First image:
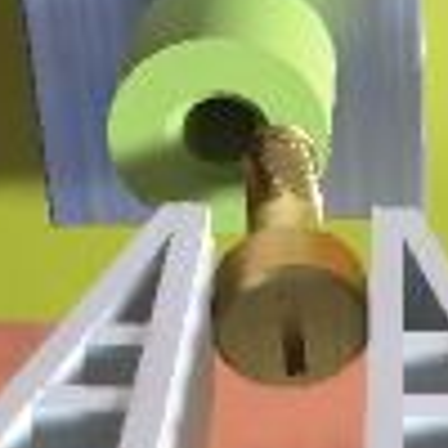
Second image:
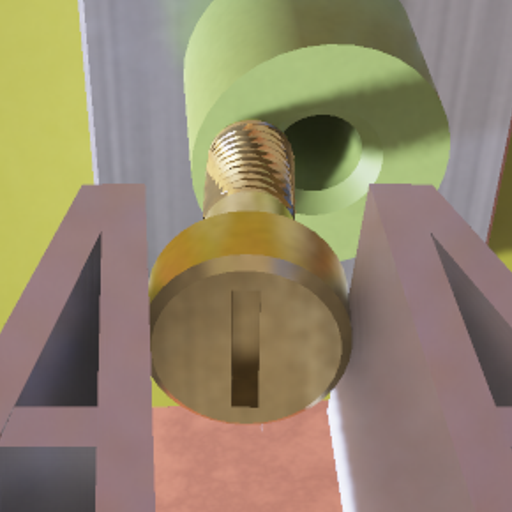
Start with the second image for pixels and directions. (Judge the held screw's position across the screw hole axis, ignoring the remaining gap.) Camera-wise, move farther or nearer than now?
Farther
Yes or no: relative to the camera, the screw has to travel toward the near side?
No
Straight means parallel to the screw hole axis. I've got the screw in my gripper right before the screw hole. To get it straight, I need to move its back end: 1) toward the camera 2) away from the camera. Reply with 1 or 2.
2
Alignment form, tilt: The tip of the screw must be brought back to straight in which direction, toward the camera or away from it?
The tip must be brought back 7° toward the camera.
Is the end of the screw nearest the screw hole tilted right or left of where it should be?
right
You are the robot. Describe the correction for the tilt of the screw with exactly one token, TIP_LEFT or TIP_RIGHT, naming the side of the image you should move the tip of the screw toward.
TIP_LEFT
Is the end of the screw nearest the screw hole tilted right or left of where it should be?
right
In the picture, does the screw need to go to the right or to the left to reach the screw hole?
It needs to go to the right.
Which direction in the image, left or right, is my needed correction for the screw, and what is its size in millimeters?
Right, 4.6 mm
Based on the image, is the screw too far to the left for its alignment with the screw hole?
Yes
